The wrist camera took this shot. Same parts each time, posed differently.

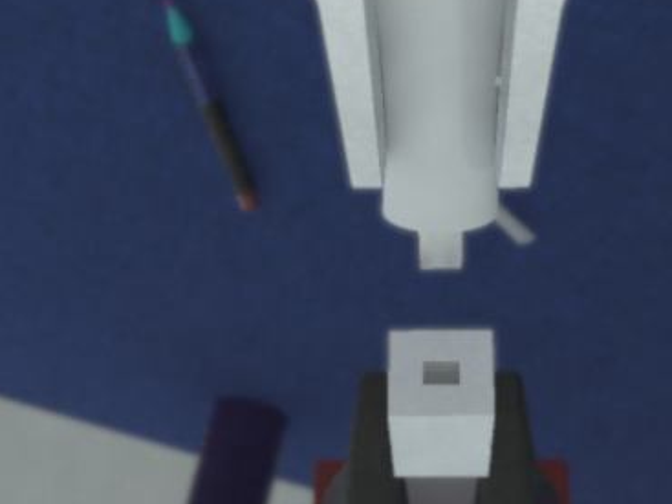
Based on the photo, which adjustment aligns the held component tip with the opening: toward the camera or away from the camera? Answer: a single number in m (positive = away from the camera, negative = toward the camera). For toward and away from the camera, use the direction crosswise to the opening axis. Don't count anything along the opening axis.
0.0000
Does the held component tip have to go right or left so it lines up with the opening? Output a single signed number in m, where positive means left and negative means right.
0.0000
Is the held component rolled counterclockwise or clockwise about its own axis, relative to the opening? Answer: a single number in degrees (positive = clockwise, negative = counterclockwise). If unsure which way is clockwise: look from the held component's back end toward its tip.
0
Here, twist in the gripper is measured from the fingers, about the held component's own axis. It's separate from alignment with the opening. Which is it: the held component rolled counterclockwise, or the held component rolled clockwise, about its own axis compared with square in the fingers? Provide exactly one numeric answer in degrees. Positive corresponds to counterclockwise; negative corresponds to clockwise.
0
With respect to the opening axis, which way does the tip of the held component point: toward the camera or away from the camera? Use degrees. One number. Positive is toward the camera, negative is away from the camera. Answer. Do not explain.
0
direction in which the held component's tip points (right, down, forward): [0.00, 0.41, 0.91]

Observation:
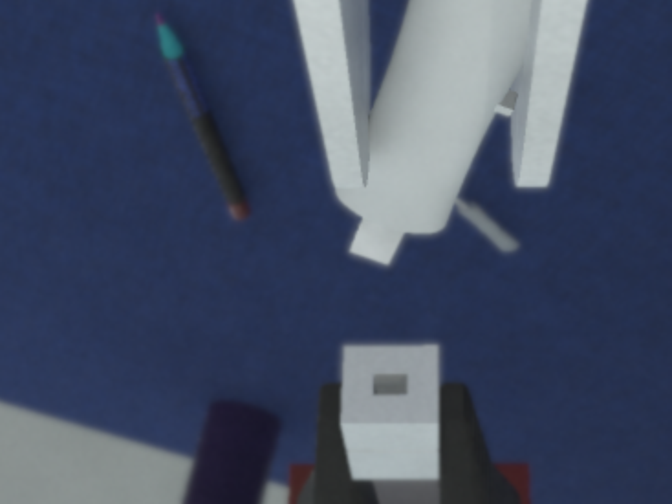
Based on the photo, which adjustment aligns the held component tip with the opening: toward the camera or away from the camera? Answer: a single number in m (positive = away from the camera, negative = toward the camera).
0.0030
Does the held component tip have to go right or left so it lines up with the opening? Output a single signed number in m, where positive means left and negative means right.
-0.0004
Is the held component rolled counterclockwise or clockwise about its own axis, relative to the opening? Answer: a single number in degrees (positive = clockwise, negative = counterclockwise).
13
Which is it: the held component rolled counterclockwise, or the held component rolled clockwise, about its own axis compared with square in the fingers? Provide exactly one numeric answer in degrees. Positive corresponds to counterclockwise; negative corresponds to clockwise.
-14
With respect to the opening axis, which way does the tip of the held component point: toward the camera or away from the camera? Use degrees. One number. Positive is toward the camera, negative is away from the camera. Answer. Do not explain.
-4
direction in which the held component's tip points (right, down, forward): [-0.25, 0.36, 0.90]

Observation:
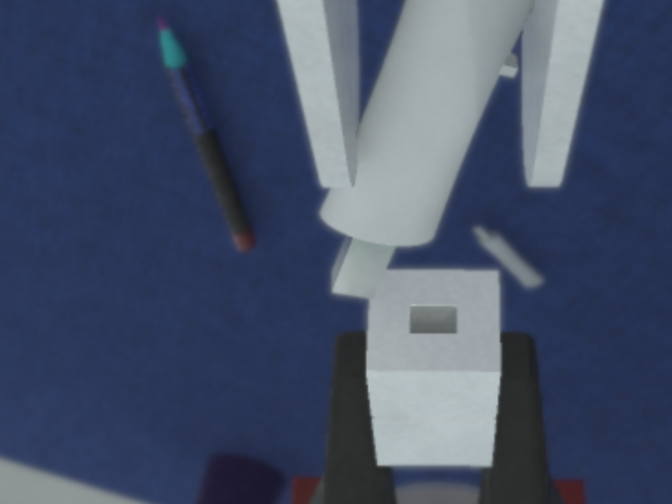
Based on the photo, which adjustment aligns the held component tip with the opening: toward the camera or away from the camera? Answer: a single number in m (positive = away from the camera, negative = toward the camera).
-0.0033
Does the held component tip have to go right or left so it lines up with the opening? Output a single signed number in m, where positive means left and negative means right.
-0.0076
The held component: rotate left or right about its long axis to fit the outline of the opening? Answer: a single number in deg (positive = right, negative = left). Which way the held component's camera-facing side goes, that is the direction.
-2
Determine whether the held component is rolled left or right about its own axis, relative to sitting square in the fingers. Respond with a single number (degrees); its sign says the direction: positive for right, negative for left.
3
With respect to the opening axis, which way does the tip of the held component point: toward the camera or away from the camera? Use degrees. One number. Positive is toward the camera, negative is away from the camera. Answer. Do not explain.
8
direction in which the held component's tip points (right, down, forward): [-0.31, 0.58, 0.75]

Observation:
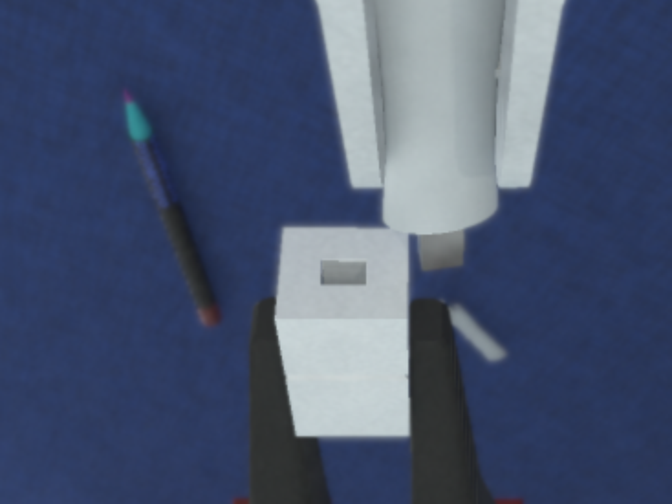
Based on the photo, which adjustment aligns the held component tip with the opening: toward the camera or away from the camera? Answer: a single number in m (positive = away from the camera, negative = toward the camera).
-0.0011
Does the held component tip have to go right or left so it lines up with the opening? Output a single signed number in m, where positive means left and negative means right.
0.0096
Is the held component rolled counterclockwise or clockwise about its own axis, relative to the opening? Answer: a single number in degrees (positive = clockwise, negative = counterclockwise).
-9
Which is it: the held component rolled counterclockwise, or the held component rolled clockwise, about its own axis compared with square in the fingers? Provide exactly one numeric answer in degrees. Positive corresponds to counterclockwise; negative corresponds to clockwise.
9
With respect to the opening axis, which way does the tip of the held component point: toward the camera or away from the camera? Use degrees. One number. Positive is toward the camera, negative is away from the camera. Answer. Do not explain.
-9
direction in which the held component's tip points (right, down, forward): [0.00, 0.41, 0.91]

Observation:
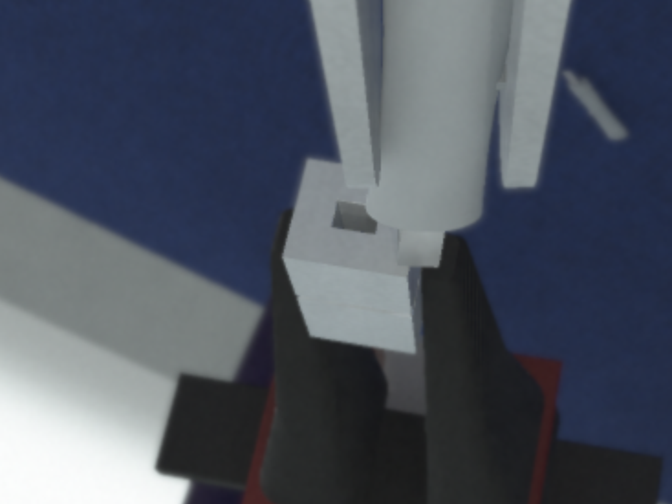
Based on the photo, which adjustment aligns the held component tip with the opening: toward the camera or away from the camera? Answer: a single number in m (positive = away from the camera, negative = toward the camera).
0.0053
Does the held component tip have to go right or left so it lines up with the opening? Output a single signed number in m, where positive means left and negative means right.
0.0055
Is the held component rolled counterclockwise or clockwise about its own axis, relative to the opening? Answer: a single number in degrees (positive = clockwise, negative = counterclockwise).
-11
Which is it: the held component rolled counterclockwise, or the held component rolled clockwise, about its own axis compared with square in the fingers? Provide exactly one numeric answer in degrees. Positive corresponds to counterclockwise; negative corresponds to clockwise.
0
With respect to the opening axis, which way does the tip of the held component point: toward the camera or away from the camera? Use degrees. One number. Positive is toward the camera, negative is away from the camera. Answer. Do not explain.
3
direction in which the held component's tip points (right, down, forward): [-0.08, 0.40, 0.91]

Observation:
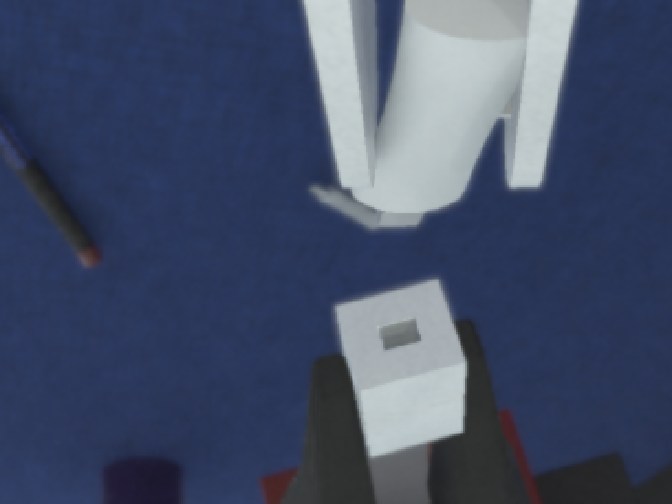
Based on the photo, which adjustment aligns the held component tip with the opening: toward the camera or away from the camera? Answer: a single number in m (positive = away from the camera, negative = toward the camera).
-0.0028
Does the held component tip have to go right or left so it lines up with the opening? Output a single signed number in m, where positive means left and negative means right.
0.0005
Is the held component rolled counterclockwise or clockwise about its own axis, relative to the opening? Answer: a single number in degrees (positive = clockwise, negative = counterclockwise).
11
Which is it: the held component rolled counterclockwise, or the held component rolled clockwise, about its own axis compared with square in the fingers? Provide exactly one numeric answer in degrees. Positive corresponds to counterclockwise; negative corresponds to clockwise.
4
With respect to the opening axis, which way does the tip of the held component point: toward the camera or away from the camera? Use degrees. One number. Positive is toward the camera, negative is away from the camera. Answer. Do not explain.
-15
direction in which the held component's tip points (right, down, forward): [-0.16, 0.17, 0.97]
